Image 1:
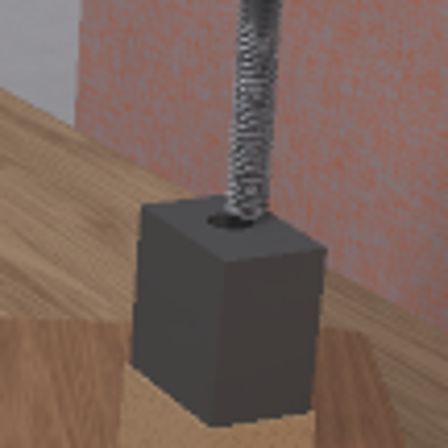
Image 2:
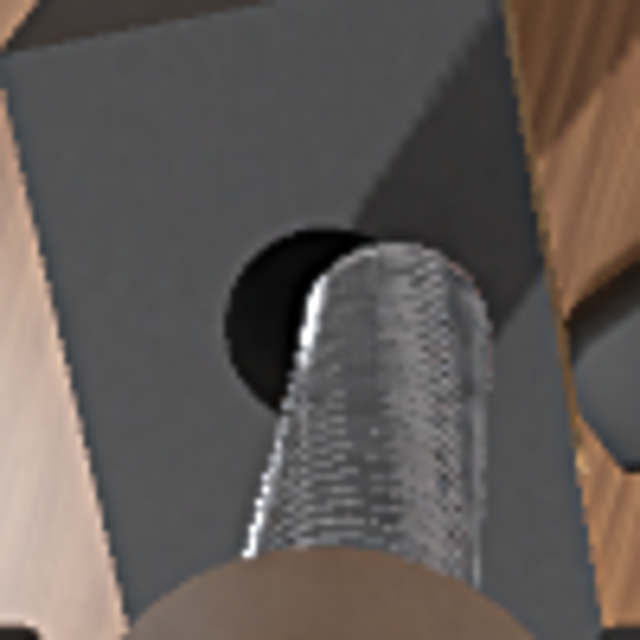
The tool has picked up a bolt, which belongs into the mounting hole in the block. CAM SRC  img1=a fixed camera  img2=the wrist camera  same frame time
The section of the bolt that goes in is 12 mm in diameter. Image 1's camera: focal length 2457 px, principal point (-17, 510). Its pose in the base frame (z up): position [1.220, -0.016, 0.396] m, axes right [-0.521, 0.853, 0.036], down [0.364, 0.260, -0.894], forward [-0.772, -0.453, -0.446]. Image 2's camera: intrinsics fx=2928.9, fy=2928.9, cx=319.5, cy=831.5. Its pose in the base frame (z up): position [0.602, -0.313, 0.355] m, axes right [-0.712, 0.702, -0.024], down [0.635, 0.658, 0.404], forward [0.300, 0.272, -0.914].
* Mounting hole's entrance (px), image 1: (230, 221)
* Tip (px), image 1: (246, 210)
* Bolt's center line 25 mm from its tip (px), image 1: (252, 123)
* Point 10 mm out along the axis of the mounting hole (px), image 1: (233, 186)
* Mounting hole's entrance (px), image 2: (325, 327)
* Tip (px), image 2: (398, 330)
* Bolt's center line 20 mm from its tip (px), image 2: (382, 437)
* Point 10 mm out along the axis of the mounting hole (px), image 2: (321, 368)
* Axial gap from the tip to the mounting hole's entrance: 2.9 mm
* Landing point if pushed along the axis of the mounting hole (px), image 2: (398, 319)
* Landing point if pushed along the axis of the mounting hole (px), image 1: (246, 220)

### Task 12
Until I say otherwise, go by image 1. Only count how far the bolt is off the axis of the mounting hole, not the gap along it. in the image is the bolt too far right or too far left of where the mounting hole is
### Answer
too far right

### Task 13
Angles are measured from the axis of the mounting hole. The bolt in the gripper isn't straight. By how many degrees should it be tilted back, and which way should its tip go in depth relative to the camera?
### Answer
4°, tip toward the camera

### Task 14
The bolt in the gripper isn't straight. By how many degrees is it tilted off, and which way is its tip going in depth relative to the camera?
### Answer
4°, tip away from the camera

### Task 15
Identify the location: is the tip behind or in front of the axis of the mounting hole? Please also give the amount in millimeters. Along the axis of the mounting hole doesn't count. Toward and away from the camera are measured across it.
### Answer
Behind, 2.2 mm

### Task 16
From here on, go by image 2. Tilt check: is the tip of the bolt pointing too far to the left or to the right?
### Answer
right
